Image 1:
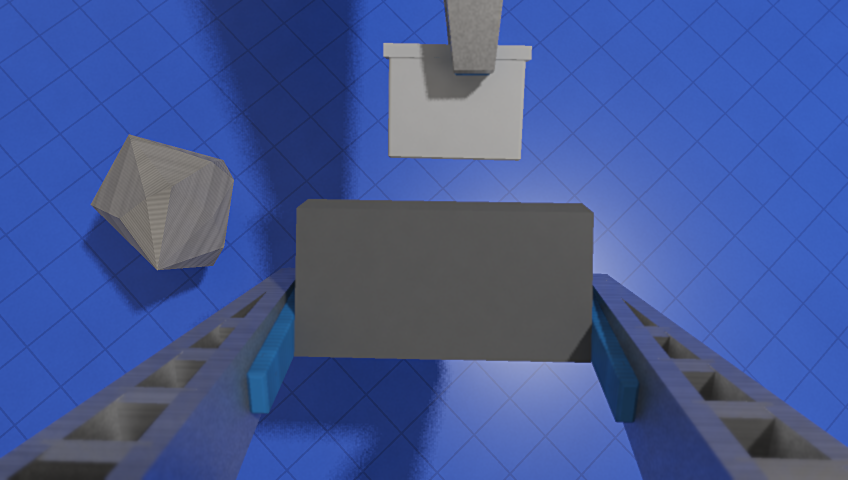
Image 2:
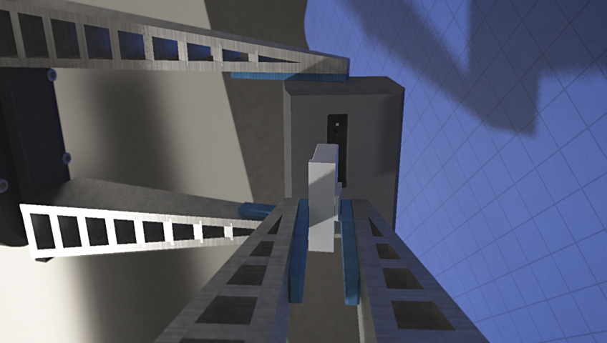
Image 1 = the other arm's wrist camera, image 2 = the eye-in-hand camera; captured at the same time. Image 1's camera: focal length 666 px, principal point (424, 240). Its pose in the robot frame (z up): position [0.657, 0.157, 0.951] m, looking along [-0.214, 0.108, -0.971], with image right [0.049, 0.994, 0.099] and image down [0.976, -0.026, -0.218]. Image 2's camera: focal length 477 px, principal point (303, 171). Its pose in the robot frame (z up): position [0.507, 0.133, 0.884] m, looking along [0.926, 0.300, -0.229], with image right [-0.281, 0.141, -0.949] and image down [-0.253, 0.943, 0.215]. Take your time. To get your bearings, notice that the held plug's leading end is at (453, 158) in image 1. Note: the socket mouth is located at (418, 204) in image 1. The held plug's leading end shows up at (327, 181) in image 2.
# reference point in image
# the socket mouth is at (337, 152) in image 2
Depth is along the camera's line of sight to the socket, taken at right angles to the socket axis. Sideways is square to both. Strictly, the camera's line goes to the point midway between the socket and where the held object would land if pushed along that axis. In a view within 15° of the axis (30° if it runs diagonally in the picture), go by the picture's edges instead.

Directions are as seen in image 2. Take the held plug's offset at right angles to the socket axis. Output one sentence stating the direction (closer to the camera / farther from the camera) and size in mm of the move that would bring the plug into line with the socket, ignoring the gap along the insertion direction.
Move it 4.1 mm closer to the camera.

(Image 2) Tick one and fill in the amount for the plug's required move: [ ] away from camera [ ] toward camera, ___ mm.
Toward camera, 4.1 mm

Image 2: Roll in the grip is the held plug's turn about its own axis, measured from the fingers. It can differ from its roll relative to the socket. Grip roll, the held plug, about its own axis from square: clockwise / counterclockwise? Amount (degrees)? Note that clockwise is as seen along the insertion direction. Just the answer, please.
0°

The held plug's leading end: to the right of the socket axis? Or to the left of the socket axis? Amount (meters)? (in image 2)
0.0054 m left

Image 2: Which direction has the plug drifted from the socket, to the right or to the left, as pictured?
It has drifted to the left.

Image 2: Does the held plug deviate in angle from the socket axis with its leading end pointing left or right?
Right

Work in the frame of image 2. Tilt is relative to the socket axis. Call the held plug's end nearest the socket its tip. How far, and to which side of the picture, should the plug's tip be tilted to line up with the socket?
10° to the left
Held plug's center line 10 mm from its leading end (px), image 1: (455, 94)
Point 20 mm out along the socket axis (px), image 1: (420, 84)
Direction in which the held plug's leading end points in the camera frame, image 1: [-0.02, 0.98, 0.19]
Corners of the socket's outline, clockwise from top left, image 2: (327, 114), (349, 113), (347, 187), (326, 188)
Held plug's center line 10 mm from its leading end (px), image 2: (324, 196)
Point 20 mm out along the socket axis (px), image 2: (348, 177)
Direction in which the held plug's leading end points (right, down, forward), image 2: [0.12, -0.34, 0.93]
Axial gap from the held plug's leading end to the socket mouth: 0.0074 m
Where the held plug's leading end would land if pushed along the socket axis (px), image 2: (324, 172)
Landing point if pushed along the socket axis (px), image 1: (453, 204)

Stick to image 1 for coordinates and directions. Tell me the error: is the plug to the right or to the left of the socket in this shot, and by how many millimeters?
To the right, 5.7 millimeters

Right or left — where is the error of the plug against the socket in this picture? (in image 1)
Right
